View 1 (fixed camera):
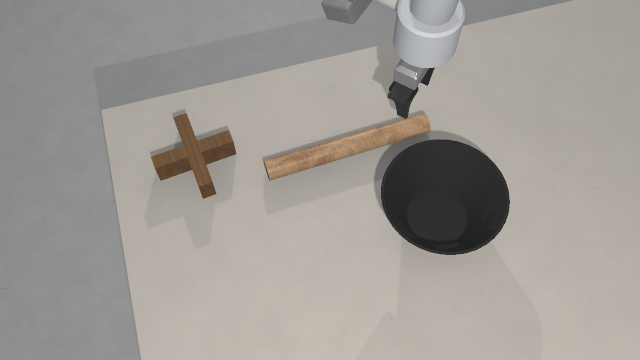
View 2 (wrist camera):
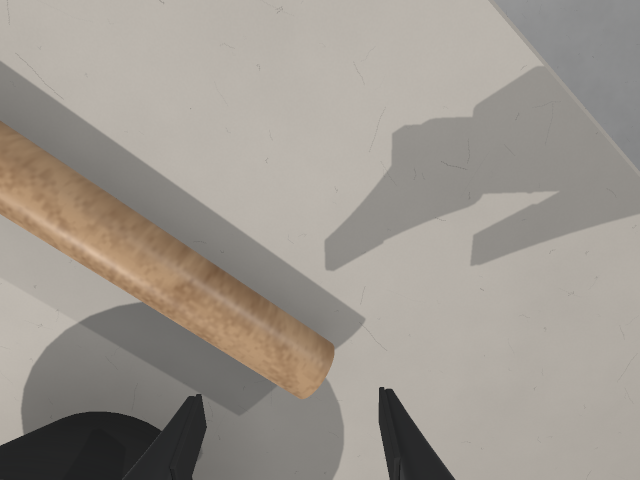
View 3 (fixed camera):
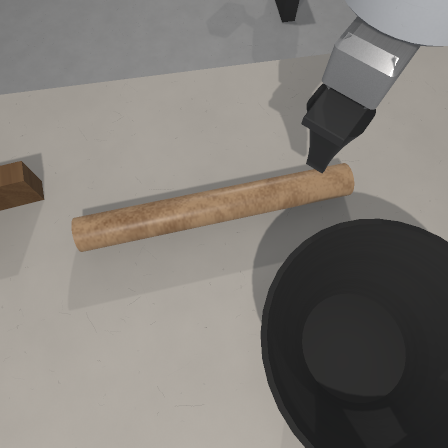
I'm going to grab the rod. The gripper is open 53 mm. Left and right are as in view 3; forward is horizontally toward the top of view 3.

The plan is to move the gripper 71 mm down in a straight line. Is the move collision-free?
No
